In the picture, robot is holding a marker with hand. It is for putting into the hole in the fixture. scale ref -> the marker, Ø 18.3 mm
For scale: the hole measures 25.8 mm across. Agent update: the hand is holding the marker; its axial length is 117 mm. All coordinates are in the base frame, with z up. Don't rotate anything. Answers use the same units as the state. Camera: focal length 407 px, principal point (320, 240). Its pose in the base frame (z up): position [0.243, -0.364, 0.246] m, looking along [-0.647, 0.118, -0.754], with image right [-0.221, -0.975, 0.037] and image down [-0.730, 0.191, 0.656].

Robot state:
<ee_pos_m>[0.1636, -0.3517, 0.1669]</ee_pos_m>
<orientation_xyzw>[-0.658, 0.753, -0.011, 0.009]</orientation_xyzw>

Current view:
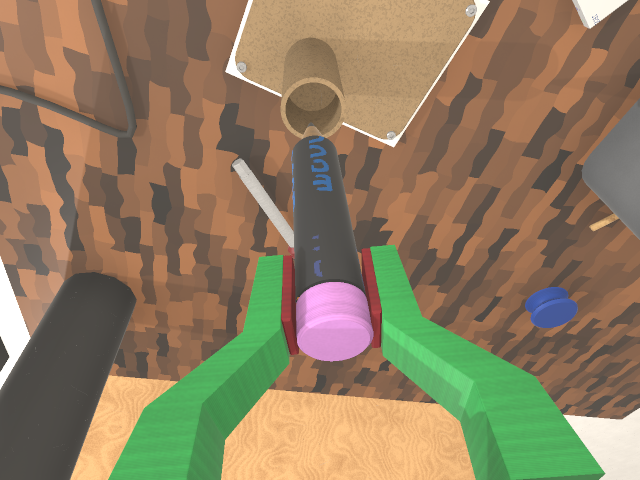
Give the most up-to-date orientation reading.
[-0.658, 0.753, -0.011, 0.009]
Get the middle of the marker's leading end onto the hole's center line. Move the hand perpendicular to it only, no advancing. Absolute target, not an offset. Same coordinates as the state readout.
[0.1668, -0.3539, 0.1669]
